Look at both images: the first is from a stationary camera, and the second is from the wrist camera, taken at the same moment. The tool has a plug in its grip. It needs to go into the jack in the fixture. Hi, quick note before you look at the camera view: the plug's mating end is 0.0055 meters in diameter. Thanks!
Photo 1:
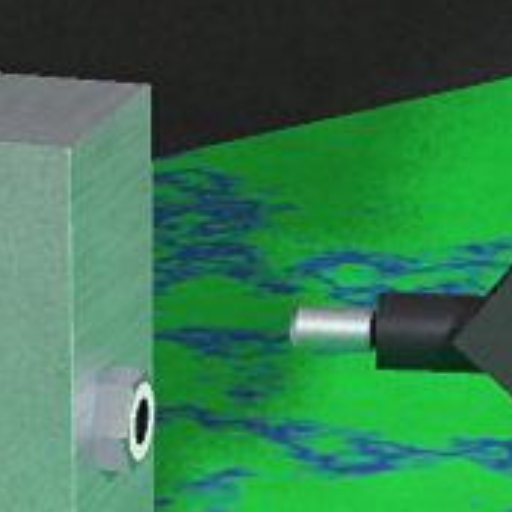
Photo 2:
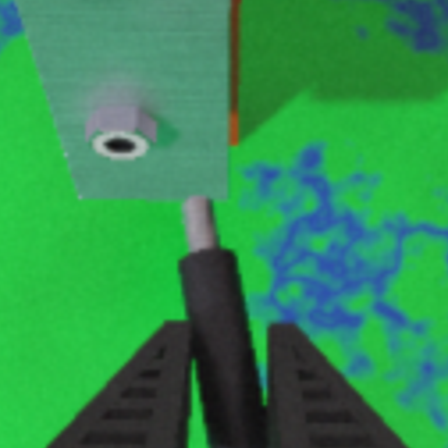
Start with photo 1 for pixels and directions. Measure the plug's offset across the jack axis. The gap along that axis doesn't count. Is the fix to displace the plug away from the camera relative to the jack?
No

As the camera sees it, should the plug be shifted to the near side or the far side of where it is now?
the near side

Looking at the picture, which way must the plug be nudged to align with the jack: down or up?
Down

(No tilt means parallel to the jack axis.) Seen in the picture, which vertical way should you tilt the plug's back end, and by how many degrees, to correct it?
Down, 3°

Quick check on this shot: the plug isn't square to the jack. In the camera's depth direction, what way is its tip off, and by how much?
Toward the camera, 10°
